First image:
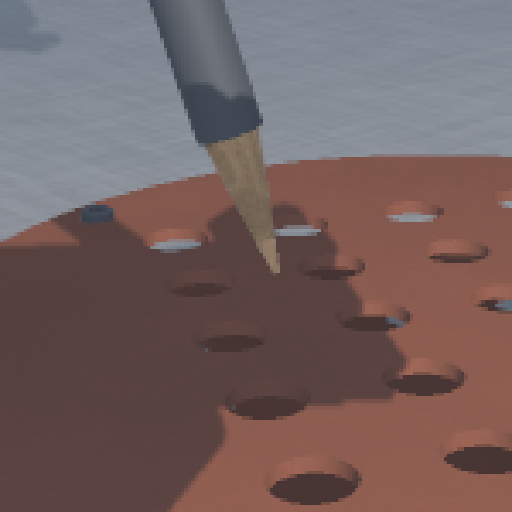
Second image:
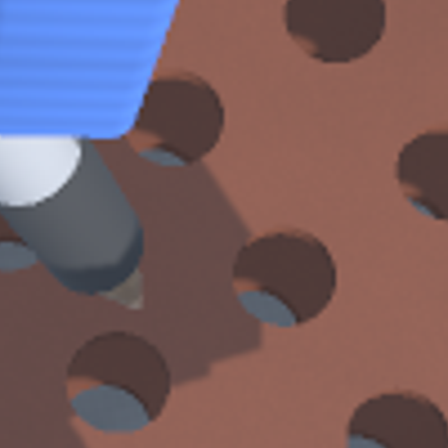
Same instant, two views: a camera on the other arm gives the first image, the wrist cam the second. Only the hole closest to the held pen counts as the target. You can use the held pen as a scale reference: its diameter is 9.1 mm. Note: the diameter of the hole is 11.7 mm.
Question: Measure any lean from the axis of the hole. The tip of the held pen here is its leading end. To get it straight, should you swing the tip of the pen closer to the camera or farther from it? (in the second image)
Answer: closer
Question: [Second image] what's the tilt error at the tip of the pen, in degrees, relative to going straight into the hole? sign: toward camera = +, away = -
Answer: -6°
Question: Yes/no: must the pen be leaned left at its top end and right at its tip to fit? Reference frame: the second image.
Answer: no
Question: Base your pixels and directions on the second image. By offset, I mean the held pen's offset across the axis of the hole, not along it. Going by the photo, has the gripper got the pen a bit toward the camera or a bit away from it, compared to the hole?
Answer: A bit away from the camera, 4 mm.
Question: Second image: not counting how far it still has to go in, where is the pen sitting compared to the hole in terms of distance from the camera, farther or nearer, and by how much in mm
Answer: farther, 4 mm
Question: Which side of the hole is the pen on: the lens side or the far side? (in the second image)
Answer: the far side
